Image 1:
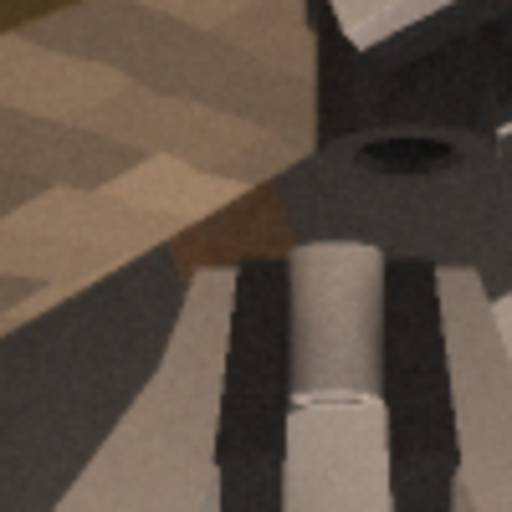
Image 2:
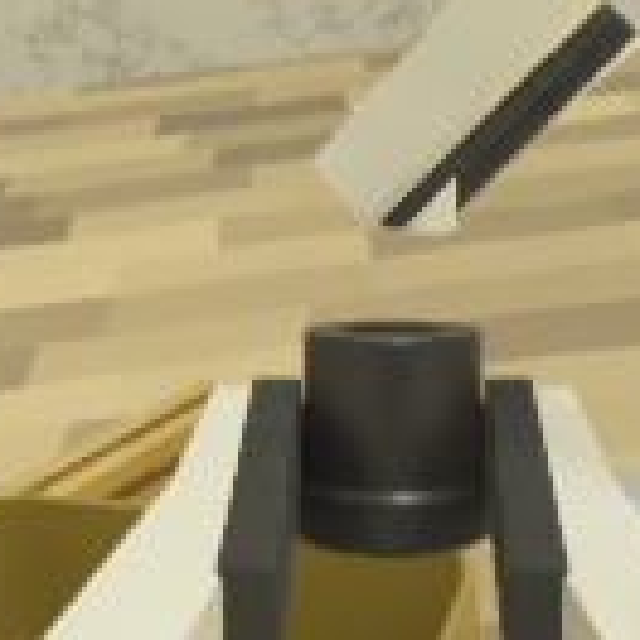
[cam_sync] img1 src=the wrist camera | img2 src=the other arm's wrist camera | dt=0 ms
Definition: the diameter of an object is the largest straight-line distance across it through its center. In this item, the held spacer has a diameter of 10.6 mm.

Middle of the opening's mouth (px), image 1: [408, 156]
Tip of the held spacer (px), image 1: [336, 254]
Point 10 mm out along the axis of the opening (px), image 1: [410, 240]
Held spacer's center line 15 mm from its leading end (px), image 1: [336, 390]
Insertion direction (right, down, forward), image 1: [0.01, -0.89, 0.45]
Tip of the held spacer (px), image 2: [413, 231]
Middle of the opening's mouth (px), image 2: [392, 329]
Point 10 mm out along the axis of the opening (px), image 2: [392, 246]
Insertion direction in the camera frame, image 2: [0.00, 1.00, -0.08]
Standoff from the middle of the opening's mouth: 11.4 mm
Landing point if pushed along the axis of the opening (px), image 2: [413, 322]
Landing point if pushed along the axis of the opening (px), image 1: [336, 157]
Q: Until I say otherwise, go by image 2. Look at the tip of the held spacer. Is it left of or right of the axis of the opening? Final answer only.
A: Right
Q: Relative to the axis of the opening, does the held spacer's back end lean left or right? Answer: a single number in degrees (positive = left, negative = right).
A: 1
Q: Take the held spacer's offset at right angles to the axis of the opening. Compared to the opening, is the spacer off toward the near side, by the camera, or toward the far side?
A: Toward the far side, 8.0 mm.
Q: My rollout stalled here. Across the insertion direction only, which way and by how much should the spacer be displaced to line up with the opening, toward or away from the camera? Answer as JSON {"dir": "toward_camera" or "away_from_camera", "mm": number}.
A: {"dir": "toward_camera", "mm": 8.0}
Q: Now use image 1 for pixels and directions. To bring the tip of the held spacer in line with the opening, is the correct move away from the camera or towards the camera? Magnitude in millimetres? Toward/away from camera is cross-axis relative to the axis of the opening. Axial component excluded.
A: Towards, 0.2 mm
